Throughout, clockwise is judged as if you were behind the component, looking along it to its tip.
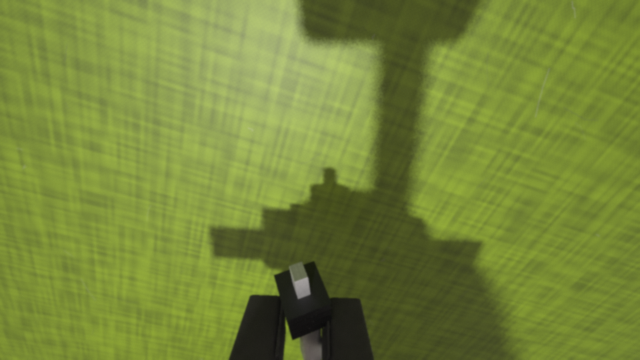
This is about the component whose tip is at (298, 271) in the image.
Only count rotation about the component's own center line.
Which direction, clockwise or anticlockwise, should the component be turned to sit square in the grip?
anticlockwise
